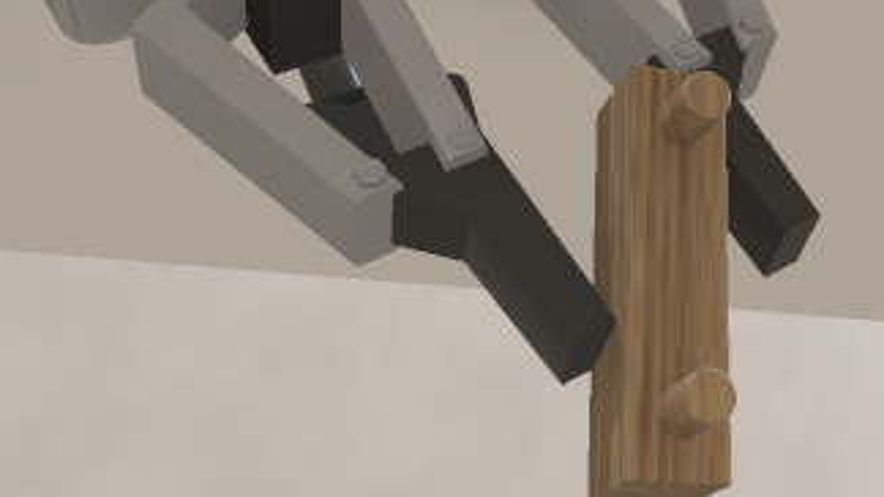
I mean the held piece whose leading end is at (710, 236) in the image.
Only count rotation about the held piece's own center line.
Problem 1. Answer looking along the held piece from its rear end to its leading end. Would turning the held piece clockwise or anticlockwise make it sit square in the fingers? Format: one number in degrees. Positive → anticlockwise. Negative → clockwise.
-31
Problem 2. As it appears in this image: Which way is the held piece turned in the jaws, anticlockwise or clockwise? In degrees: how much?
clockwise, 31°
